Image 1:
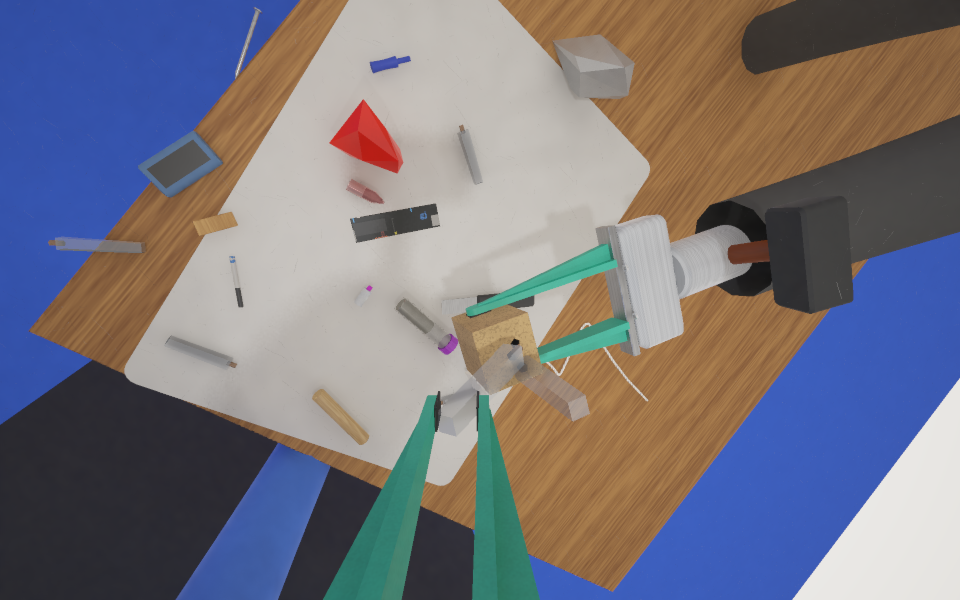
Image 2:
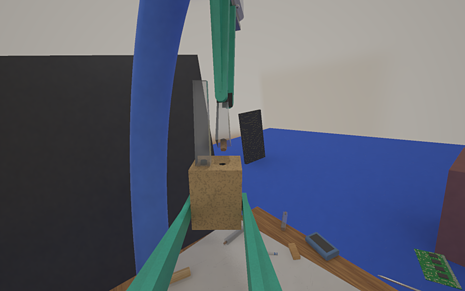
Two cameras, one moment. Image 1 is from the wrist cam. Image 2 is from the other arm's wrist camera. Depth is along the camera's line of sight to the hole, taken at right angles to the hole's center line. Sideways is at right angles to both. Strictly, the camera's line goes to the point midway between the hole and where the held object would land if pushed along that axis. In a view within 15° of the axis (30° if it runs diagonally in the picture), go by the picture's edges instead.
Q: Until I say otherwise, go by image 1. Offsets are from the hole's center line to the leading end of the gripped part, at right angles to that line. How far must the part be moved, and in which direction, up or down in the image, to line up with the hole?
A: 1.1 mm up
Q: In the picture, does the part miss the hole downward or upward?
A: It misses downward in the picture.
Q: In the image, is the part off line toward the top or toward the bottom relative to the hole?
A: Toward the bottom
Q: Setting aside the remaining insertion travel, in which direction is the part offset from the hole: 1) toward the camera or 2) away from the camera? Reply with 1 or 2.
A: 1
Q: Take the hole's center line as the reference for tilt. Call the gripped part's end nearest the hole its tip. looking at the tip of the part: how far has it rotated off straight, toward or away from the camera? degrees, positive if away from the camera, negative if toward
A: +38°
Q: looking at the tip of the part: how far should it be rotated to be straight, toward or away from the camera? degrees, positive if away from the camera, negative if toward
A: -38°
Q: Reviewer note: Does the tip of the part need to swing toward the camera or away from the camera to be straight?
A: The tip needs to swing 38° toward the camera.
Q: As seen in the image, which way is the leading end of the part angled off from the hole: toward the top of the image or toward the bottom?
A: top
